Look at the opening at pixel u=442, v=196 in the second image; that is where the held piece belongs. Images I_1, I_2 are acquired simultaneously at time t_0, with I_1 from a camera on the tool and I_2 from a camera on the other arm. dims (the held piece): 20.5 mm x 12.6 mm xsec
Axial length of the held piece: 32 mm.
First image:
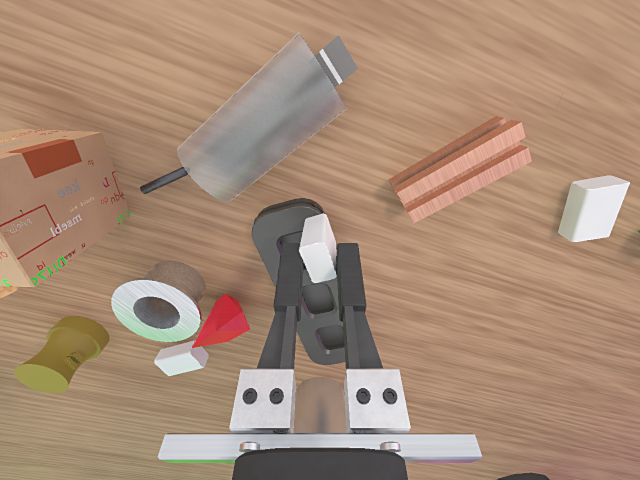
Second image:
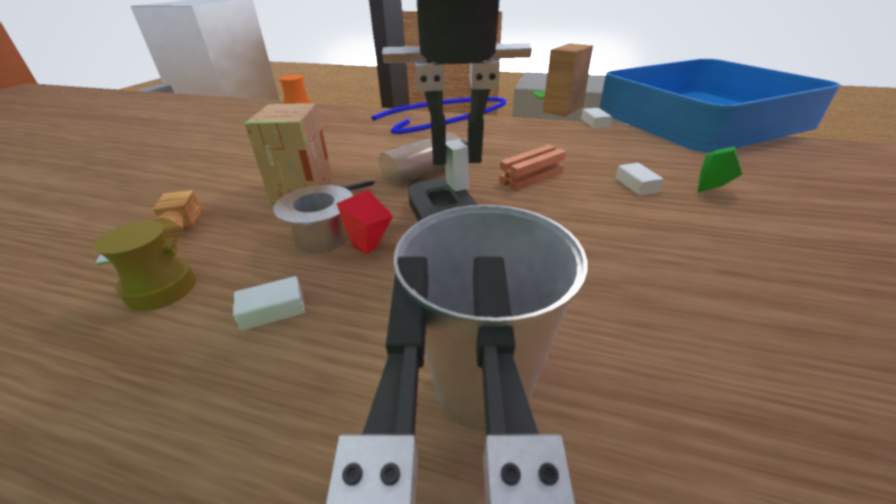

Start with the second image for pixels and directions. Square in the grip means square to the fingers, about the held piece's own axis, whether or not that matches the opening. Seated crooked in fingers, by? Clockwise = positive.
-18°
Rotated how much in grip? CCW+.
+18°
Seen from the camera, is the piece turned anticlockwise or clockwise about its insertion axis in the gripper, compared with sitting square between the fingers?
Anticlockwise
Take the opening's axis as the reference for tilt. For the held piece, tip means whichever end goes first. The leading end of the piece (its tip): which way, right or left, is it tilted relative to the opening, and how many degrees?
Right, 2°
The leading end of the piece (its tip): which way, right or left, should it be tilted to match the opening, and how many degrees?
Left, 2°
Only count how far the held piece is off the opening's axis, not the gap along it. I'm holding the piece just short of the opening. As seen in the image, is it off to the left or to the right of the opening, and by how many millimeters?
To the right, 11.9 mm
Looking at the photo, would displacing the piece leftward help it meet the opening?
Yes
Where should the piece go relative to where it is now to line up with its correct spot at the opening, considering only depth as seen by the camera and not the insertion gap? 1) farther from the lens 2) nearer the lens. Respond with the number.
2
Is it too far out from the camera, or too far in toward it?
Too far out from the camera, 15.9 mm.
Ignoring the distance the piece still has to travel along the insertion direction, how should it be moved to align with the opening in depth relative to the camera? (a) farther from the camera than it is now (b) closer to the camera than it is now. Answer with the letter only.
b
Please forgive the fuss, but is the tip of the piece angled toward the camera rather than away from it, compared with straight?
Yes
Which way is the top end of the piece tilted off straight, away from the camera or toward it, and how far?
Away from the camera, 3 degrees
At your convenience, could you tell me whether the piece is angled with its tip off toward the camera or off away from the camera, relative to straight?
Toward
